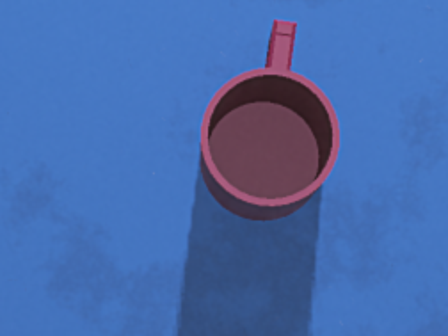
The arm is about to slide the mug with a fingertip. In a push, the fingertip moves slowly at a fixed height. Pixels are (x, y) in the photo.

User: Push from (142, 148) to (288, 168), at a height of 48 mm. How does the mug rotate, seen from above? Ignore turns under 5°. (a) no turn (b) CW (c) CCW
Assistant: c
